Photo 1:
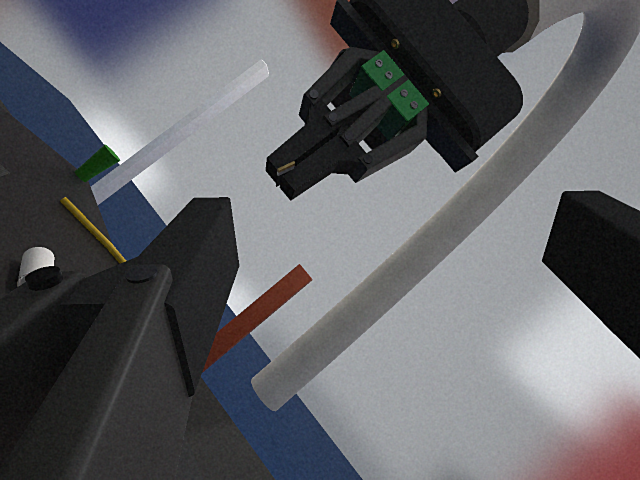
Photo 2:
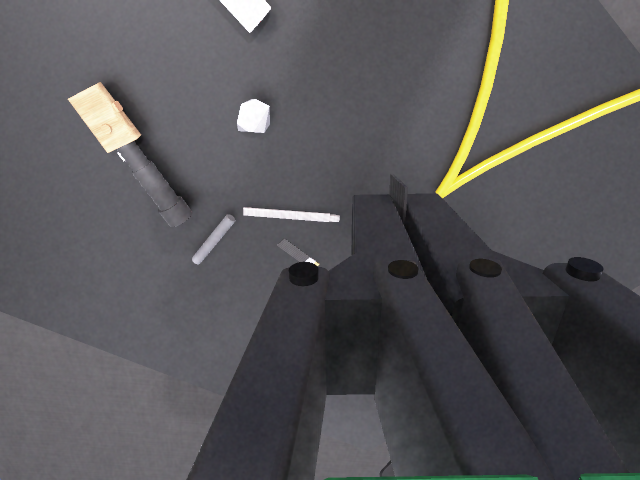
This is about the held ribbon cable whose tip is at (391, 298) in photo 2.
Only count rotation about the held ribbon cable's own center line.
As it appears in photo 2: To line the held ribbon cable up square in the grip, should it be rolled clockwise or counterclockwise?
Clockwise
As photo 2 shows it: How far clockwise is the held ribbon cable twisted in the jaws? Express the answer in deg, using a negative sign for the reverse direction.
-13
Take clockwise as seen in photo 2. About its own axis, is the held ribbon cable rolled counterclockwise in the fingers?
Yes
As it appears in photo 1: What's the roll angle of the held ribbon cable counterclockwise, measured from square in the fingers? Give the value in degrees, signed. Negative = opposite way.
-13
